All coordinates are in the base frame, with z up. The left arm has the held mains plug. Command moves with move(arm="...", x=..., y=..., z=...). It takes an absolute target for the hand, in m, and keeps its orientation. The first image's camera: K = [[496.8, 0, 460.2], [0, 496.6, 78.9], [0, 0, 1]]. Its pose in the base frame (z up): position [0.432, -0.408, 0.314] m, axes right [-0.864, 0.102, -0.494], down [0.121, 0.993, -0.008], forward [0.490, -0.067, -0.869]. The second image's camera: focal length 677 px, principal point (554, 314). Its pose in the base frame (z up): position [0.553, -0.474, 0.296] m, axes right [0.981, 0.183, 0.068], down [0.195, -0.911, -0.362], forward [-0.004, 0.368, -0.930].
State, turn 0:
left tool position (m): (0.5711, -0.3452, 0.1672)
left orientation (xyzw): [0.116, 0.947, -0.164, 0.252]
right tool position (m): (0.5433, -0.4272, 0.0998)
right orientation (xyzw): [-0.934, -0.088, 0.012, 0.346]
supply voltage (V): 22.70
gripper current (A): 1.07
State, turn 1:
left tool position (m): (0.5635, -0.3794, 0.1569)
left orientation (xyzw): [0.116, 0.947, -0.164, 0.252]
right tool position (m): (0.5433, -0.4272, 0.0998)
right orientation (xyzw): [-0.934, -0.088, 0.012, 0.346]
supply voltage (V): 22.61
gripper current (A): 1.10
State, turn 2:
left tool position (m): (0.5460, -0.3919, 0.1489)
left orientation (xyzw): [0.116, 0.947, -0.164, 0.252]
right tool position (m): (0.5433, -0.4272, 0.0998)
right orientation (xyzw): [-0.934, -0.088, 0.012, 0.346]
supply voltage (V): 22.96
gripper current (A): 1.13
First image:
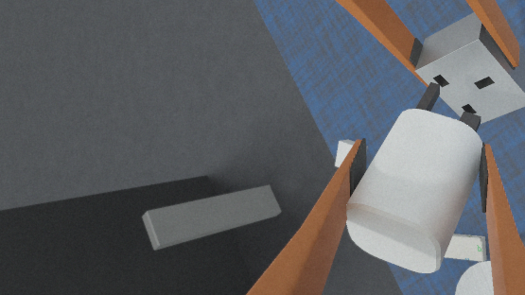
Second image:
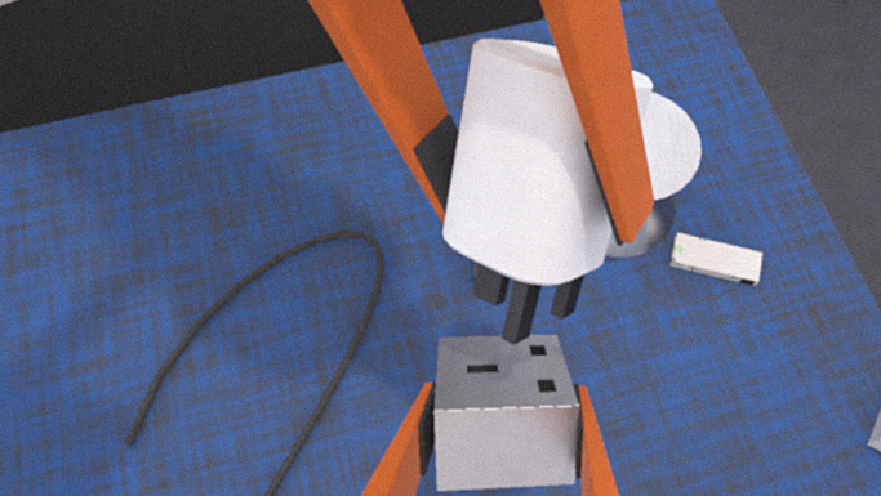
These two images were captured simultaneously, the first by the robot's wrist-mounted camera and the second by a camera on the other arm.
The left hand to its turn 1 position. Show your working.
Now at (0.5460, -0.3919, 0.1489)
Move by (0.0175, 0.0125, 0.0080)
x: 0.5460 + 0.0175 = 0.5635
y: -0.3919 + 0.0125 = -0.3794
z: 0.1489 + 0.0080 = 0.1569
Final answer: move(arm="left", x=0.5635, y=-0.3794, z=0.1569)
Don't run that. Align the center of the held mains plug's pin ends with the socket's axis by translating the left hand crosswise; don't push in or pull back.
move(arm="left", x=0.5449, y=-0.3873, z=0.1441)
